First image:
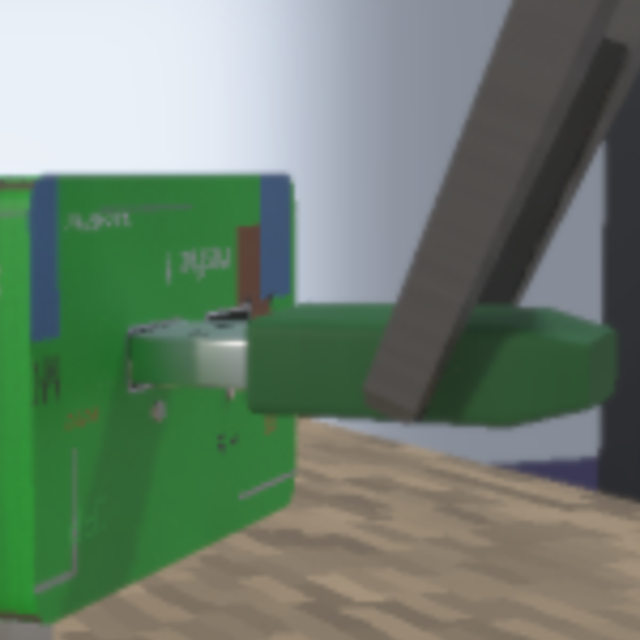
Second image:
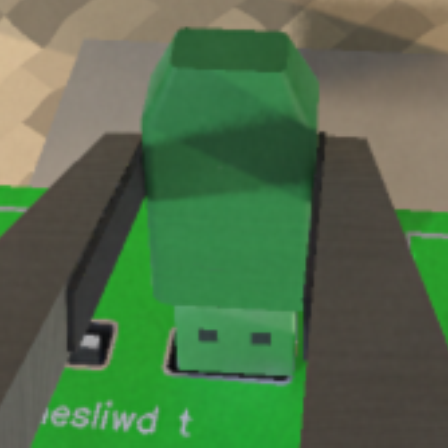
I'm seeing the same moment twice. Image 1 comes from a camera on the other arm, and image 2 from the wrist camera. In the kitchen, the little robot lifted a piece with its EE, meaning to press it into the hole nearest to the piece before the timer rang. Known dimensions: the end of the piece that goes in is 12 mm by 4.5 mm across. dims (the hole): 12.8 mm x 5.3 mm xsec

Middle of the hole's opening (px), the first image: (155, 354)
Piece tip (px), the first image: (156, 351)
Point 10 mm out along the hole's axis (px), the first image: (255, 357)
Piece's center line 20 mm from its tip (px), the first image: (361, 359)
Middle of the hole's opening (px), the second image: (230, 354)
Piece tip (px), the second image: (237, 355)
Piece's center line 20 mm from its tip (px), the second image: (234, 216)
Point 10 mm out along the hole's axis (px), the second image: (224, 288)
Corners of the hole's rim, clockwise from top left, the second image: (174, 328), (293, 337), (288, 381), (165, 372)
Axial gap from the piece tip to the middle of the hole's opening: 0 mm
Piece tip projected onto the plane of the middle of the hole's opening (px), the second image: (237, 357)
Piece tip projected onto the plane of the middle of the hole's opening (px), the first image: (152, 351)
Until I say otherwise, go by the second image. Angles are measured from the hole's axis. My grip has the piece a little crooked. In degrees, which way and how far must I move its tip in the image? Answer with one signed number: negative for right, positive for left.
-2°
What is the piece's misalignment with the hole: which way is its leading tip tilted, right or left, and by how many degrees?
Left, 2 degrees
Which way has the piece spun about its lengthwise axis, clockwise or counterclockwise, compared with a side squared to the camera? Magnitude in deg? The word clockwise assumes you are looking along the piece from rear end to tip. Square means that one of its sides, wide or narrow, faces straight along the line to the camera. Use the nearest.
6° clockwise
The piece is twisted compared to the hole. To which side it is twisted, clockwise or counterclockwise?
Counterclockwise
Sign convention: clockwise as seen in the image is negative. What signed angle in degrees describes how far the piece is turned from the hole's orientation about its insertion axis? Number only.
3
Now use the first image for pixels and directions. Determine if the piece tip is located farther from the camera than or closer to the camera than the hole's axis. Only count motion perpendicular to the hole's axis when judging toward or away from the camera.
Closer
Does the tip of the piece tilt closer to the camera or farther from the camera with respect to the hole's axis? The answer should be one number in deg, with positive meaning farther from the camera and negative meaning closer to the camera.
2
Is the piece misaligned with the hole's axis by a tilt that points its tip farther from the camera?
Yes
